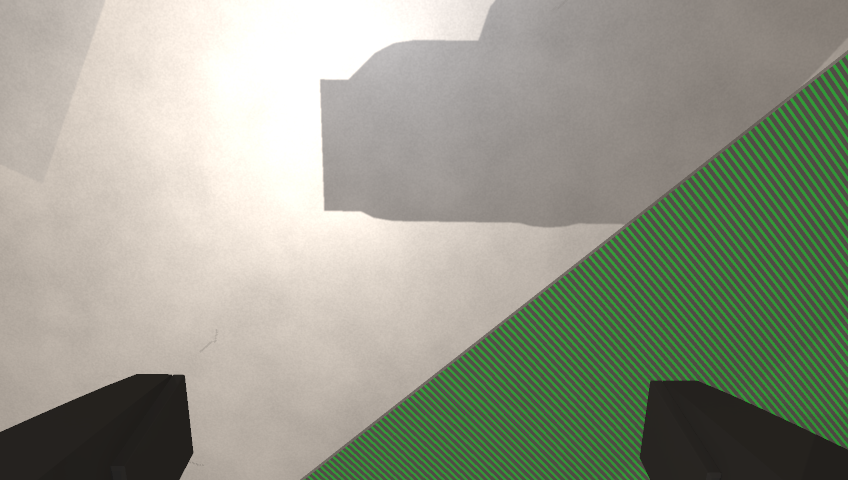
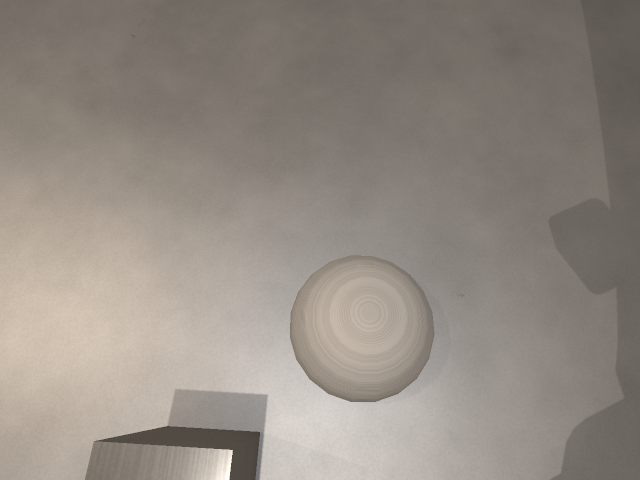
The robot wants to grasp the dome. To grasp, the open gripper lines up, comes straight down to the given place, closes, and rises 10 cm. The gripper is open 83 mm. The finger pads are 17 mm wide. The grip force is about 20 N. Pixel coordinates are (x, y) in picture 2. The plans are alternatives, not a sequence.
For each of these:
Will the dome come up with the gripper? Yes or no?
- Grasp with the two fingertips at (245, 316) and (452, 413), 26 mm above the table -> No
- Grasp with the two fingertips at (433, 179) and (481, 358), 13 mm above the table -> No
